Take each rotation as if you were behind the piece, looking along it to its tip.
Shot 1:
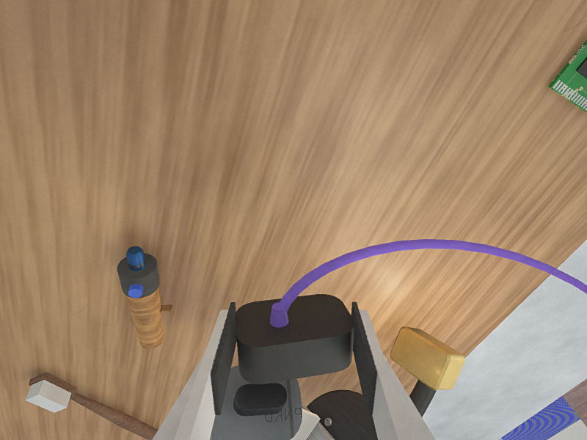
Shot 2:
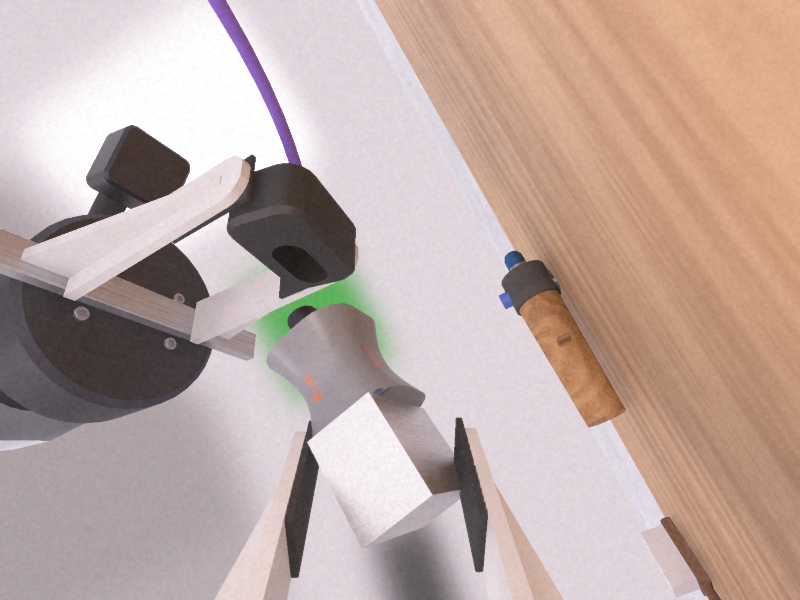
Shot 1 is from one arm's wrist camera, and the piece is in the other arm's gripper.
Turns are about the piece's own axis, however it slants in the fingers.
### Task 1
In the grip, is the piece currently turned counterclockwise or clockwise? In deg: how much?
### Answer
28 degrees counterclockwise

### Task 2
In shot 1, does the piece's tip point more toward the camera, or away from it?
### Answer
toward

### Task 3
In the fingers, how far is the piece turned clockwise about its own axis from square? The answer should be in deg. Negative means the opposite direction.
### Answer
-28

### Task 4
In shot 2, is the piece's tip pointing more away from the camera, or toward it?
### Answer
away
